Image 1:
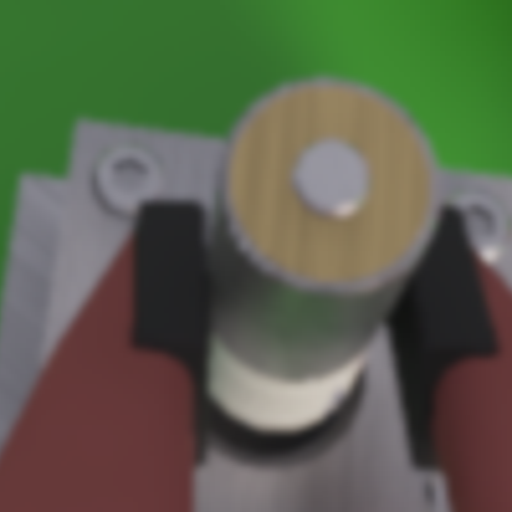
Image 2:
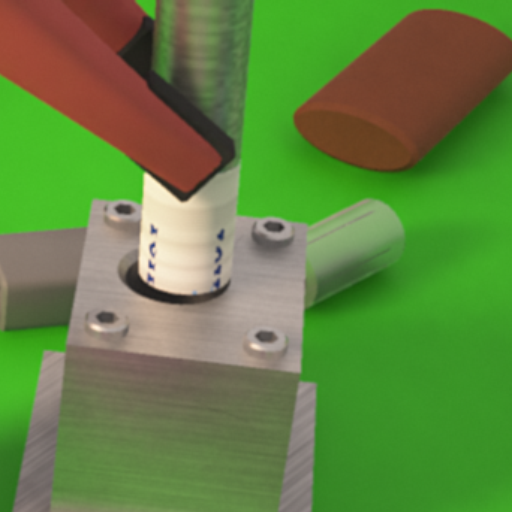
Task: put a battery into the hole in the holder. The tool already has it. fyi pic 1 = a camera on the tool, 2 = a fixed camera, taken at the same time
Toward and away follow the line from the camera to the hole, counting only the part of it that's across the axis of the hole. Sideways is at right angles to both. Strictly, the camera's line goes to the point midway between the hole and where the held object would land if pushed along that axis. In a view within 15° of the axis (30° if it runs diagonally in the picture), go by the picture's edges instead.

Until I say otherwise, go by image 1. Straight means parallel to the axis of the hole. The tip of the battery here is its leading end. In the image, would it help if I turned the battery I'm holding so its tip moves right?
No
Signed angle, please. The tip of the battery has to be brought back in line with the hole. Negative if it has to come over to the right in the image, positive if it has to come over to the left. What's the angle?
2°
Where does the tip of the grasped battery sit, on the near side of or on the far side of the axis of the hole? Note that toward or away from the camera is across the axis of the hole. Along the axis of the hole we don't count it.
Far side
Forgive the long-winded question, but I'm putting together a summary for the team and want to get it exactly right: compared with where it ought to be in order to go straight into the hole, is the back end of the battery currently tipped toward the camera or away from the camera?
Toward
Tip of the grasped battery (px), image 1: [275, 345]
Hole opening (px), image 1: [267, 365]
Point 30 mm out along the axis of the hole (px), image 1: [316, 267]
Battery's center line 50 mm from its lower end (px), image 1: [330, 181]
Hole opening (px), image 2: [174, 273]
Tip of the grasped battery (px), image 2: [184, 273]
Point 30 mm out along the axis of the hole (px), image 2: [194, 105]
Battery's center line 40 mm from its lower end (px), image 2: [202, 37]
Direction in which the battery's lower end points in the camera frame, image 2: [-0.01, 0.85, 0.53]
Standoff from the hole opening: 0.6 mm
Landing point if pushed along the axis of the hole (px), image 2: [184, 276]
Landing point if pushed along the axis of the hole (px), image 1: [275, 347]
